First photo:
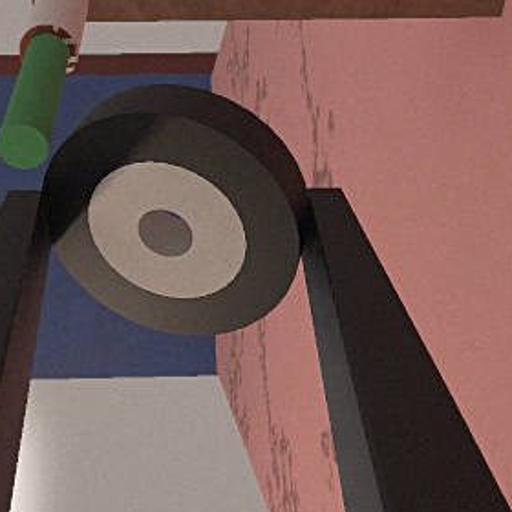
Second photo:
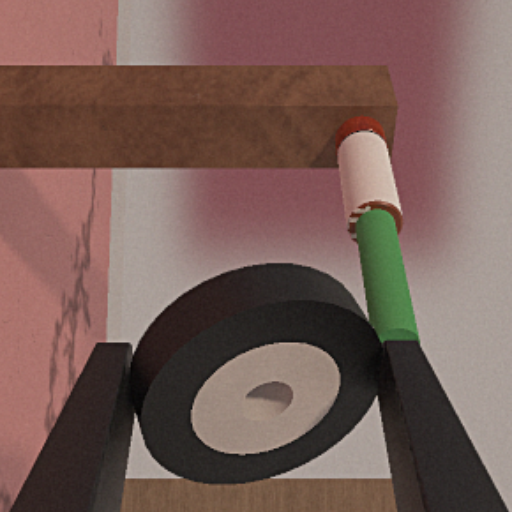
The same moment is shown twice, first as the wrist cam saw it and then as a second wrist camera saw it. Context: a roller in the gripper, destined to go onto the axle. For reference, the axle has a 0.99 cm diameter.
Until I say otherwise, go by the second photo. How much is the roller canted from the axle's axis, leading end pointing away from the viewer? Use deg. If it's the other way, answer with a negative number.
-2

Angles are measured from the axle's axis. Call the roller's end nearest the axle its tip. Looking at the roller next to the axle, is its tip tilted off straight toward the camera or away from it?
Its tip is tilted off toward the camera.

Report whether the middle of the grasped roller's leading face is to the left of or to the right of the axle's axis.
left

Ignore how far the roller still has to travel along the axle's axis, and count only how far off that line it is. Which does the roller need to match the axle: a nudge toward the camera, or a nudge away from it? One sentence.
It needs a nudge away from the camera.

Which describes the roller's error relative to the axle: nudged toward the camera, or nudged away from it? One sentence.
It's nudged toward the camera.

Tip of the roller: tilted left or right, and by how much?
Left by 18°

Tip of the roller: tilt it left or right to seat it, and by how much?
Right by 18°

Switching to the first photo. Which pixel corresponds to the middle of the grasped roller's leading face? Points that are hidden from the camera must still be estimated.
(184, 198)

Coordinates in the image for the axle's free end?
(22, 147)

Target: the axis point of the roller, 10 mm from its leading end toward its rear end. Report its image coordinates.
(167, 228)

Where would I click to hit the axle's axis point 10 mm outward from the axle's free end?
(15, 175)

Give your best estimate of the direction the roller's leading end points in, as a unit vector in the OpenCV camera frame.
[0.29, -0.54, 0.79]

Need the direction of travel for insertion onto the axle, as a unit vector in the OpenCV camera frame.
[-0.03, -0.56, 0.83]

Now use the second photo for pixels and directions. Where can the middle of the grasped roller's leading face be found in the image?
(248, 360)

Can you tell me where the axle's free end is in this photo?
(396, 345)

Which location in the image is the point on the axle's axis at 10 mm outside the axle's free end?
(402, 380)

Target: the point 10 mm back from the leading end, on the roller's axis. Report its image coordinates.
(264, 395)

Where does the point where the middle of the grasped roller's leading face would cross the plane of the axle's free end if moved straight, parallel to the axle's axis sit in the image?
(249, 325)

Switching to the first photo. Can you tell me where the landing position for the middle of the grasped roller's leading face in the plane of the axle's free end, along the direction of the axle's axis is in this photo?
(182, 169)
